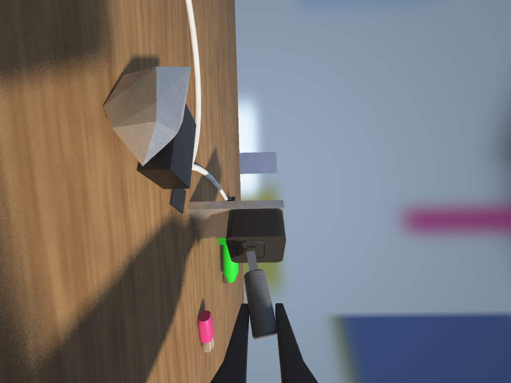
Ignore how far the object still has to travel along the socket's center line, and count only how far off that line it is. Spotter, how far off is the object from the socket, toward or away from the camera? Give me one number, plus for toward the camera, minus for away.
+12.5 mm
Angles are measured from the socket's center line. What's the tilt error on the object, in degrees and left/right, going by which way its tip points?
11° left
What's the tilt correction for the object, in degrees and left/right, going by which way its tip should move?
11° right
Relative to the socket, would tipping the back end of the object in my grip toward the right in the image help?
No
